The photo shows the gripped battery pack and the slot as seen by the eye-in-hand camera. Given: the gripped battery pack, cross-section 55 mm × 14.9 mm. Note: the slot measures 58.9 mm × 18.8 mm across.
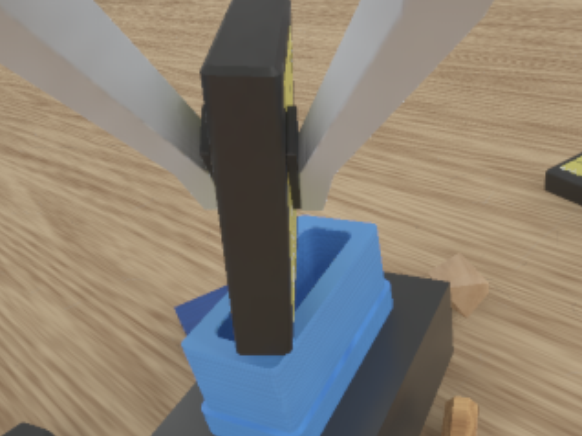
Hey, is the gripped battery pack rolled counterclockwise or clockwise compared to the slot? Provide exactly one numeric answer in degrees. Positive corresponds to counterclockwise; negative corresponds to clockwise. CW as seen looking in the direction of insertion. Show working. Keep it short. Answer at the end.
Across its leading end, its midline runs from (250, 289) to (291, 289)
Matched to the slot, that would run from (253, 283) to (288, 295)
So it's rolled about 27° counterclockwise
Answer: 27

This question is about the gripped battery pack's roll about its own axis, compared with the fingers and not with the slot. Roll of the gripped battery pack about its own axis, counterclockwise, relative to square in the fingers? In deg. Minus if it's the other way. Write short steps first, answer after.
Across its leading end, its midline runs from (250, 289) to (291, 289)
Square in the fingers, that would run from (250, 289) to (291, 289)
So it's rolled about 0°
Answer: 0

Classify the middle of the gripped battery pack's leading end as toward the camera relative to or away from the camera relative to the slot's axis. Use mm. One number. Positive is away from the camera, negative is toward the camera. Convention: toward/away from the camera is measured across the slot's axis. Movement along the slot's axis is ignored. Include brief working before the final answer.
Leading end at (270, 289), slot at (289, 278)
Gap along the axis ≈ 2.8 mm
Pushed straight in, it lands at (272, 296)
Its miss has a component of 13.6 px toward the camera
Scale that way ≈ 1.89 px/mm
Offset = 13.6 / 1.89 = 7.2 mm
Answer: -7.2

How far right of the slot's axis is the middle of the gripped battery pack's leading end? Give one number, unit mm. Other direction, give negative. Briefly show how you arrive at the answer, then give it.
Leading end at (270, 289), slot at (289, 278)
Gap along the axis ≈ 2.8 mm
Pushed straight in, it lands at (272, 296)
Its miss has a component of 21.1 px left
Scale that way ≈ 3.25 px/mm
Offset = 21.1 / 3.25 = 6.5 mm
Answer: -6.5

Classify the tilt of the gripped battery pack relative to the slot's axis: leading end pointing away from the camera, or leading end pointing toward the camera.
away

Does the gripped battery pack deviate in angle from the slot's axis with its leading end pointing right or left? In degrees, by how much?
left, 9 degrees

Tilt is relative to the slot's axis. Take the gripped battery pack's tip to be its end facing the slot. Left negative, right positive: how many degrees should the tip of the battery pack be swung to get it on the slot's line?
9°
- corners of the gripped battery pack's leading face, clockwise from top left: (257, 238), (293, 238), (287, 354), (241, 355)
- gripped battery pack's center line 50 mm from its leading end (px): (260, 137)
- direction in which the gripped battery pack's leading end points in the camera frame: [-0.05, 0.79, 0.62]
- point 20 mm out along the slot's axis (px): (275, 224)
